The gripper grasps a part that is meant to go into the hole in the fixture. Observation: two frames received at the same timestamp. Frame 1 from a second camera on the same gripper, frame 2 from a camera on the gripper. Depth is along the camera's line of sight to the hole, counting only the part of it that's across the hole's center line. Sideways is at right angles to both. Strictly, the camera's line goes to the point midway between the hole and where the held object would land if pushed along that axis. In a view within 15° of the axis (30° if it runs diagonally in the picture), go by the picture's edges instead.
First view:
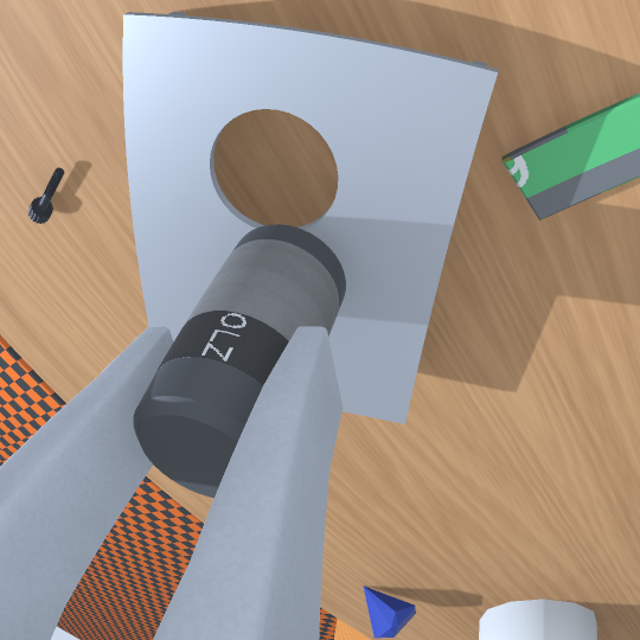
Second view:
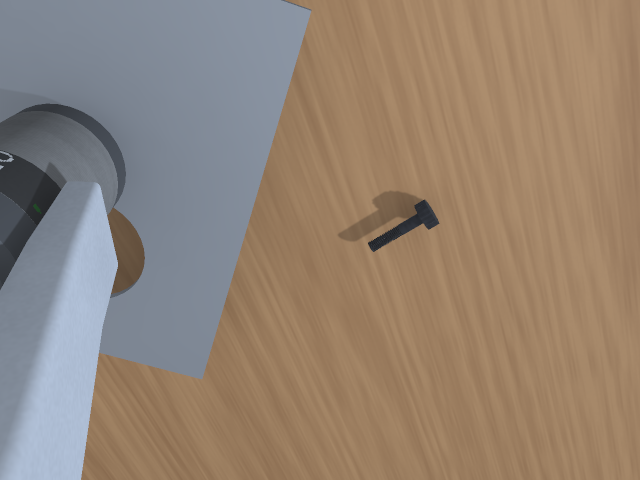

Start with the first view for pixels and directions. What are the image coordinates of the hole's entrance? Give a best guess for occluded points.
(271, 174)
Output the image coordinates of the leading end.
(290, 271)
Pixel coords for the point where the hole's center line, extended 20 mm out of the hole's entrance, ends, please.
(232, 226)
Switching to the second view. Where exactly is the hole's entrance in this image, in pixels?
(85, 249)
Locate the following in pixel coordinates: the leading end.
(66, 162)
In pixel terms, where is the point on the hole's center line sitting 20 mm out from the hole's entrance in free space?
(48, 296)
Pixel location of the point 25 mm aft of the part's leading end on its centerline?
(11, 211)
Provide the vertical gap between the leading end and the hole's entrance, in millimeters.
1.9 mm
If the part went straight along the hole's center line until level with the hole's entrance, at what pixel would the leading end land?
(70, 159)
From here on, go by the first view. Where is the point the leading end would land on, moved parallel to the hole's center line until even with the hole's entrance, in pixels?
(293, 266)
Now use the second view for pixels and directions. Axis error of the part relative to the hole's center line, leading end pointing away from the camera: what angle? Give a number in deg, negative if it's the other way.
1
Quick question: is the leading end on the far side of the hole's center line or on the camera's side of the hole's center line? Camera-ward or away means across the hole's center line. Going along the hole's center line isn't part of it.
Camera's side
